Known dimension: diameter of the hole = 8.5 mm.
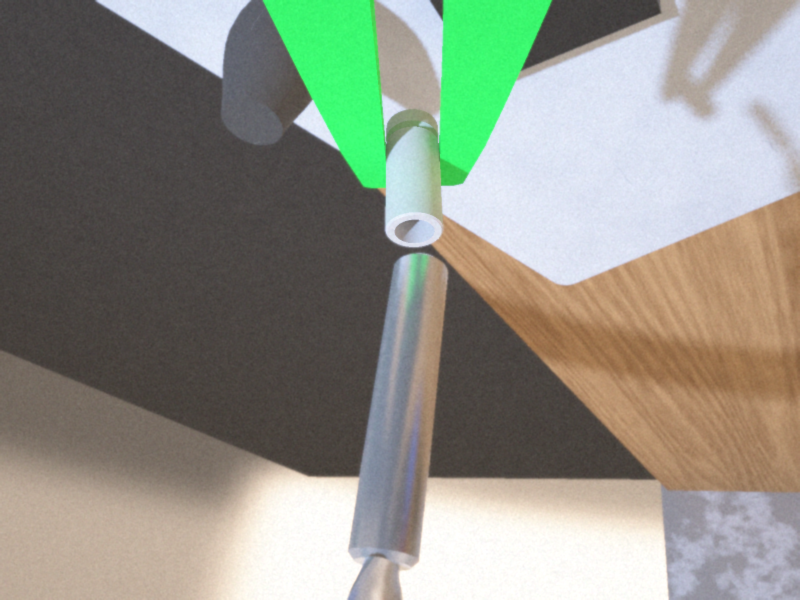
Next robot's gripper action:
Swing the grasped drill bit's rear end 7° right and 6° farther from the camera, pivoting on its leading end. Move the grasped drill bit 1.0 mm left and 25.6 mm farther from the camera. Then slide it straight in.
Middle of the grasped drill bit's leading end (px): (421, 266)
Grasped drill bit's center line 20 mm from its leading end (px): (405, 386)
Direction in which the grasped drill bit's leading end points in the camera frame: [0.12, -0.81, 0.57]
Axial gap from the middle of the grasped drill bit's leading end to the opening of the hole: 25.0 mm
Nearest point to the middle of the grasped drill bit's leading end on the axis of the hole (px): (417, 339)
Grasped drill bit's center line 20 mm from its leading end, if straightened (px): (425, 392)
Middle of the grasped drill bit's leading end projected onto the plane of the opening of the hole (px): (417, 144)
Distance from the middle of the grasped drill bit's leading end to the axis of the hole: 25.6 mm
